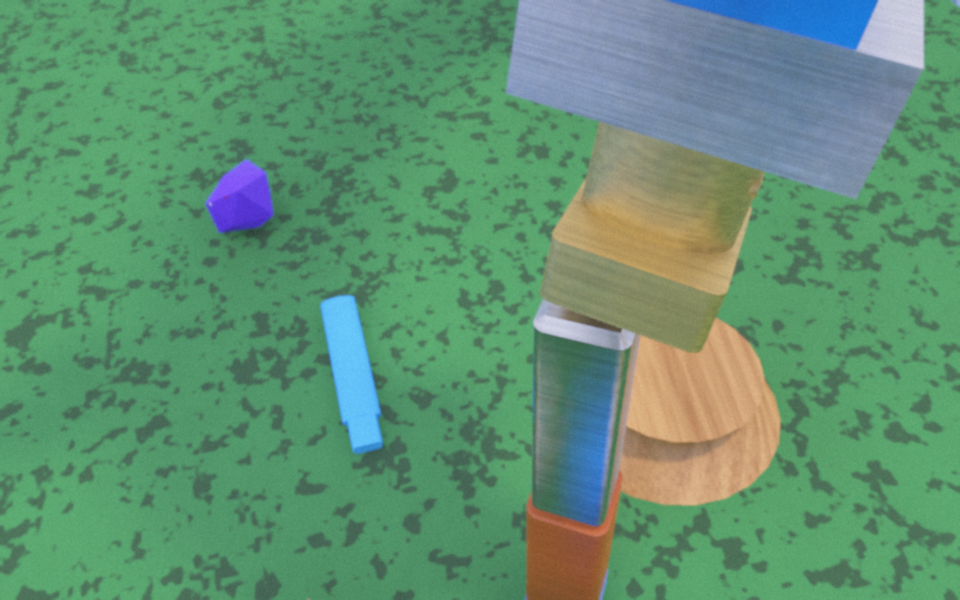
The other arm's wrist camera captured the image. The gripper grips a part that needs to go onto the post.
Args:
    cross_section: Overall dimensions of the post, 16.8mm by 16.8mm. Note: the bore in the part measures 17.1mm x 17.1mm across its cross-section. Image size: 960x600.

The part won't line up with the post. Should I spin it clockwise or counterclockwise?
Spin it 3° counterclockwise.
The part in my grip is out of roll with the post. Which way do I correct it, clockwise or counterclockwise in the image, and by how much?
Counterclockwise, by 3°.
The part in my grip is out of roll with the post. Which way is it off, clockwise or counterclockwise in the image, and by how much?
Clockwise, by 3°.
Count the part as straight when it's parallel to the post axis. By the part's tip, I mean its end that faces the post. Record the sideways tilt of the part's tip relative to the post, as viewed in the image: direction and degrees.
Left, 8°
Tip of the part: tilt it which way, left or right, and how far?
8° to the right
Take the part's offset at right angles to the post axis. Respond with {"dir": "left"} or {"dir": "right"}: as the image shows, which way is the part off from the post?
{"dir": "right"}
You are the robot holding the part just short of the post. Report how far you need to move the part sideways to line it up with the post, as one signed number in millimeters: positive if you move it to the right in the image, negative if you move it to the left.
-7.1 mm
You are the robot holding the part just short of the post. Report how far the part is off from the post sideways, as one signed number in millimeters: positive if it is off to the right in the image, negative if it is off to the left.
+7.1 mm
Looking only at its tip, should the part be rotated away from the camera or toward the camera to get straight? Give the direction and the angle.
Away from the camera, 6°
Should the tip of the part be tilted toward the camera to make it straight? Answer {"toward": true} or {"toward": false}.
{"toward": false}
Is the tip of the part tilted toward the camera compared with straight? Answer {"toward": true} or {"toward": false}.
{"toward": true}
